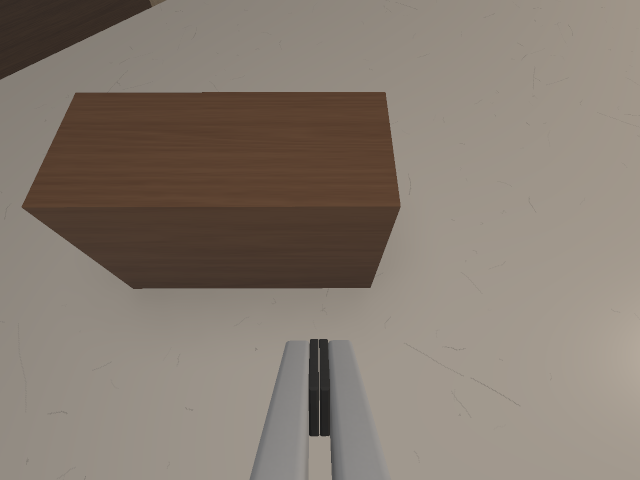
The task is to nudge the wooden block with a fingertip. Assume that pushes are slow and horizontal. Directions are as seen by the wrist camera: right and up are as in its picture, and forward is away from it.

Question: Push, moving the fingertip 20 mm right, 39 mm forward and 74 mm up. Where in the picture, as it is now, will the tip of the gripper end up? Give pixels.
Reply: (370, 135)

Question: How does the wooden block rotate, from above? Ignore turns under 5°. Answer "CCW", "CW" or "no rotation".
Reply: CCW

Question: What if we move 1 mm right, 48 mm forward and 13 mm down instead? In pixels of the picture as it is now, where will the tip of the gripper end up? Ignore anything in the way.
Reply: (320, 350)

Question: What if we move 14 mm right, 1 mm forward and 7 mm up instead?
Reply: (370, 335)
